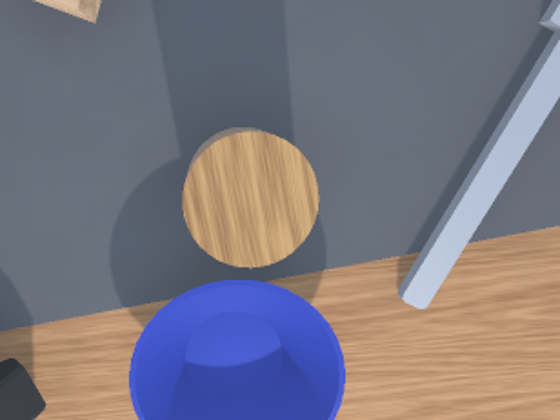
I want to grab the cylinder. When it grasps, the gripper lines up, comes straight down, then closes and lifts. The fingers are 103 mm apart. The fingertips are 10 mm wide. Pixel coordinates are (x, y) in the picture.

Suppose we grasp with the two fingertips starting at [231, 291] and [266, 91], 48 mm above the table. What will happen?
It's held firmly, and lifts cleanly.
